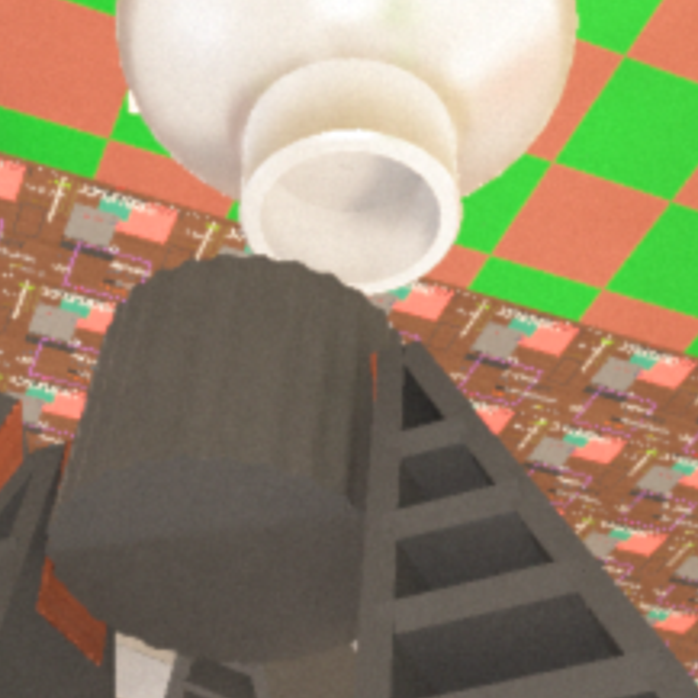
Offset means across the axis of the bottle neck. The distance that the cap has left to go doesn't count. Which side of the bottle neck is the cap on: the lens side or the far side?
the lens side
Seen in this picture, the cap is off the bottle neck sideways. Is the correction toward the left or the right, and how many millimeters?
Toward the right, 11 mm
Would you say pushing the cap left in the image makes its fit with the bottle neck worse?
Yes
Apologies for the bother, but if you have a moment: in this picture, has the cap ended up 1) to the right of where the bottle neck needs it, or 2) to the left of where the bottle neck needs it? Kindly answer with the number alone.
2
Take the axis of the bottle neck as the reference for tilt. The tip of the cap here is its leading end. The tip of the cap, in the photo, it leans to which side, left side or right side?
right
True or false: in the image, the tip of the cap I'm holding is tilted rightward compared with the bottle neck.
True
